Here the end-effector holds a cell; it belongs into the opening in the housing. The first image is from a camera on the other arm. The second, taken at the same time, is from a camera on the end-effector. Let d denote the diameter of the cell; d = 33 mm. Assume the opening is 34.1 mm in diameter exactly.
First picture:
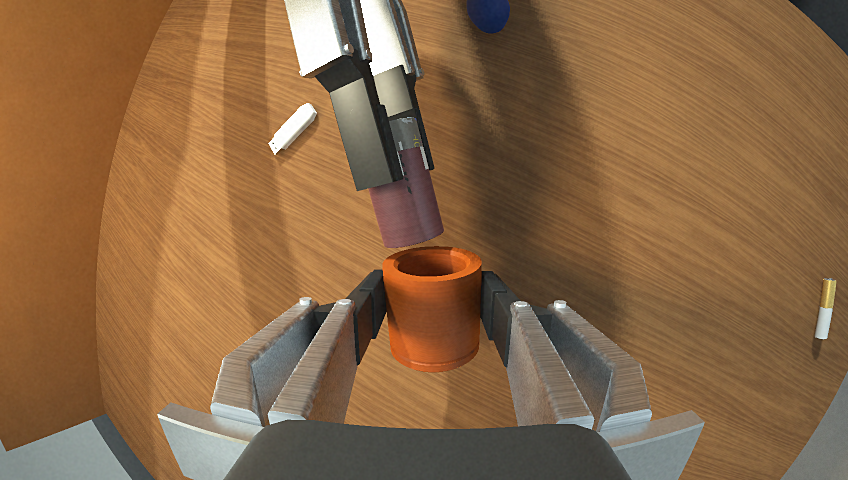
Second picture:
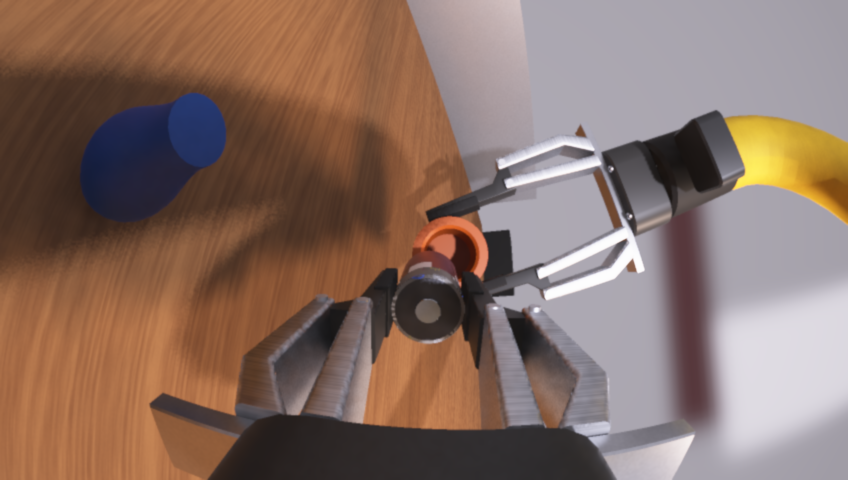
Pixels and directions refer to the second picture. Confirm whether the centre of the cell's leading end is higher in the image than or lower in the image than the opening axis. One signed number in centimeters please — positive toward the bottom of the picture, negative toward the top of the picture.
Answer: +1.4
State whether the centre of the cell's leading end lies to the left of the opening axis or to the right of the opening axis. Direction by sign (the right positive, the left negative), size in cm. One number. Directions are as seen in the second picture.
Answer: -1.3
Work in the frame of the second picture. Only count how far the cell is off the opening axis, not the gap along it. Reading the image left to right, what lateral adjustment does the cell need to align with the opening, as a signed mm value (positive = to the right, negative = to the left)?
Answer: +13 mm
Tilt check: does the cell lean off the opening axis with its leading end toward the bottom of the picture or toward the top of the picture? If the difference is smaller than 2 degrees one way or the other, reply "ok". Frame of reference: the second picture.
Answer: up
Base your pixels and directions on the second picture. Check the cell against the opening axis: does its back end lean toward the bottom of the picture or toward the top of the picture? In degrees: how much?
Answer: down, 12.5 degrees
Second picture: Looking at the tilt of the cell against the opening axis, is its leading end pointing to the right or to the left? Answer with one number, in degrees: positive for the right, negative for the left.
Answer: -0.4
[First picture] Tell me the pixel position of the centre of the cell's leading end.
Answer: x=414, y=238
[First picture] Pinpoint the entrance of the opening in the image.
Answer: x=431, y=261
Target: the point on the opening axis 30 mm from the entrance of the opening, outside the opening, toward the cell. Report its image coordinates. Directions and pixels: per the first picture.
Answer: x=429, y=201
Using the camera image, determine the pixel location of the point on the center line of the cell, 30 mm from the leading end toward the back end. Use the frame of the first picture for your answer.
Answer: x=399, y=183
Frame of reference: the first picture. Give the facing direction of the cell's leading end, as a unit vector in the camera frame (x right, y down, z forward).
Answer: [0.24, 0.95, 0.22]
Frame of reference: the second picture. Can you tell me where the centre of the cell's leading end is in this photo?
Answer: x=429, y=276
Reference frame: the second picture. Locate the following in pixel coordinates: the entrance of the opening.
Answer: x=450, y=254
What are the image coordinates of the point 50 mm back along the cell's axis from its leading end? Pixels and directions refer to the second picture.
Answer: x=428, y=302
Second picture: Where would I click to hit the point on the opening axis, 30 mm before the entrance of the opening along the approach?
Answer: x=452, y=252
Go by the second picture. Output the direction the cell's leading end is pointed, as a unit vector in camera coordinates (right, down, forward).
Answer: [0.02, -0.14, 0.99]
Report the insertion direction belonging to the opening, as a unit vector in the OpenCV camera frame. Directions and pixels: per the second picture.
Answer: [0.03, 0.08, 1.00]
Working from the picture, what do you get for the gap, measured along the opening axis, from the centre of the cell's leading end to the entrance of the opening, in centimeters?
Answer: 0.7 cm
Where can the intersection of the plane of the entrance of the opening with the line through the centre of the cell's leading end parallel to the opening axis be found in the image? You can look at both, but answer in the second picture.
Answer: x=429, y=276
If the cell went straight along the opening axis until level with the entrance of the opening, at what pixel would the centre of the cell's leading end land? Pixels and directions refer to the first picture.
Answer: x=414, y=251
